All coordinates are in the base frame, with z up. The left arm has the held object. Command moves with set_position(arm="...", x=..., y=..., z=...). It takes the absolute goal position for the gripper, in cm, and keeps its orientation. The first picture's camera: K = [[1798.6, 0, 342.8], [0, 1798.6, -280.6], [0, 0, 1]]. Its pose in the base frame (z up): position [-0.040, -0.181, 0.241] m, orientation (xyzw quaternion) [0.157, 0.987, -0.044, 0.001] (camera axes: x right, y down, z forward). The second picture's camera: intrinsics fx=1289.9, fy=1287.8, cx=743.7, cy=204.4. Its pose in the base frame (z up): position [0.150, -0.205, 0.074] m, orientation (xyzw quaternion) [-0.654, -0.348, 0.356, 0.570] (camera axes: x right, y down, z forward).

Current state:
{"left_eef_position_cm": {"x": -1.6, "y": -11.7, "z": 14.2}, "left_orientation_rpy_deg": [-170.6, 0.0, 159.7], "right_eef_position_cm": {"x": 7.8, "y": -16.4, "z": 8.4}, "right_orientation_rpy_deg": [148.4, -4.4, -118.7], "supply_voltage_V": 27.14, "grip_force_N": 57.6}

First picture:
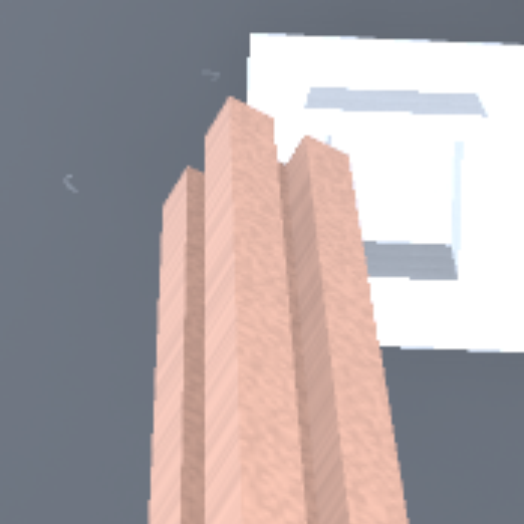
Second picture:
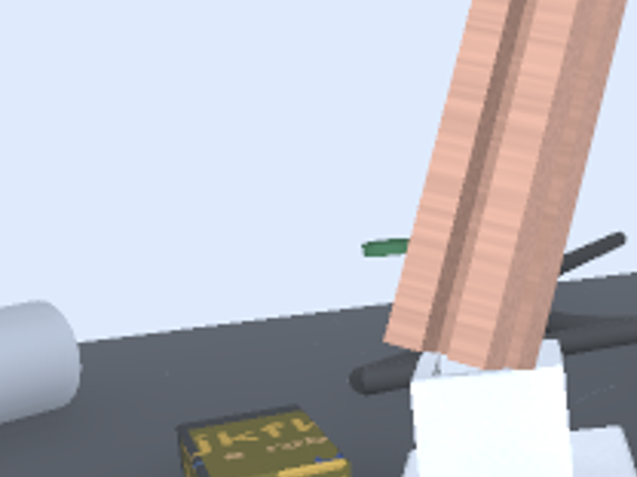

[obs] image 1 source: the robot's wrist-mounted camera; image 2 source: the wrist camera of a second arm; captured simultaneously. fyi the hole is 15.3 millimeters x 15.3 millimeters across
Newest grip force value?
57.6 N
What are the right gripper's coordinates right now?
{"x": 7.8, "y": -16.4, "z": 8.4}
